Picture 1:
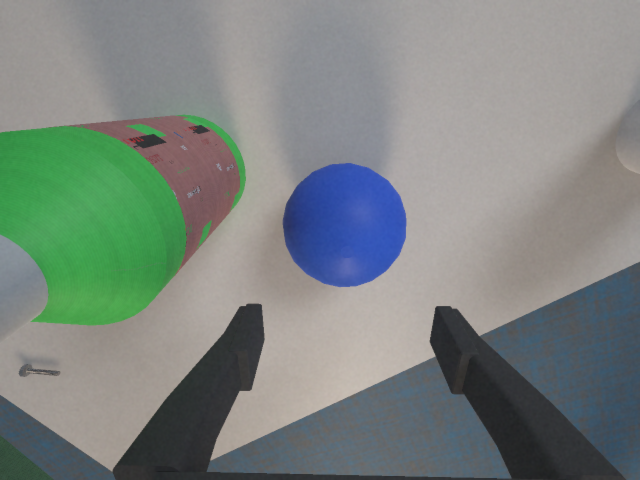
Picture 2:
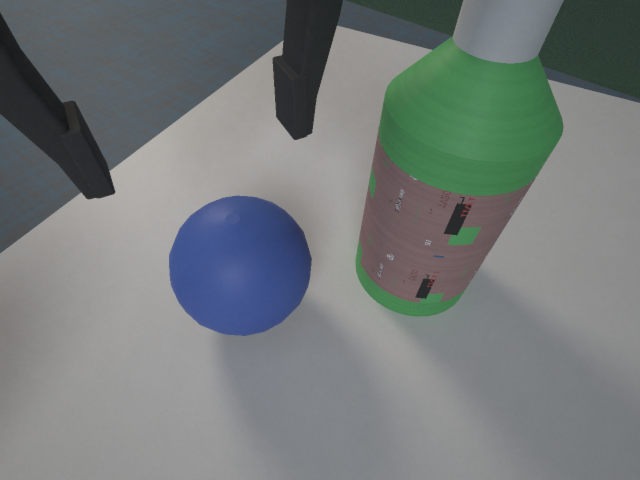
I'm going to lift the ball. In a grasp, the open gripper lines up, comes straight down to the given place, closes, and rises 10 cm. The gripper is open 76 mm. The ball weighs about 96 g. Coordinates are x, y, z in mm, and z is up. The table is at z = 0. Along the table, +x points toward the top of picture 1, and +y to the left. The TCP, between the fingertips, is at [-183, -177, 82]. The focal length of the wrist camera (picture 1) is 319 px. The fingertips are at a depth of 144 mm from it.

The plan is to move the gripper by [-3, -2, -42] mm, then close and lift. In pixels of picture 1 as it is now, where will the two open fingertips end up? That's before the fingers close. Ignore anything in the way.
[280, 279] and [412, 281]

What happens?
It slips out as the fingers close.

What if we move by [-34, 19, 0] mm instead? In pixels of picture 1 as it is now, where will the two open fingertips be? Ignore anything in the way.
[229, 377] and [383, 380]

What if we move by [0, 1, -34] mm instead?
[273, 282] and [412, 284]
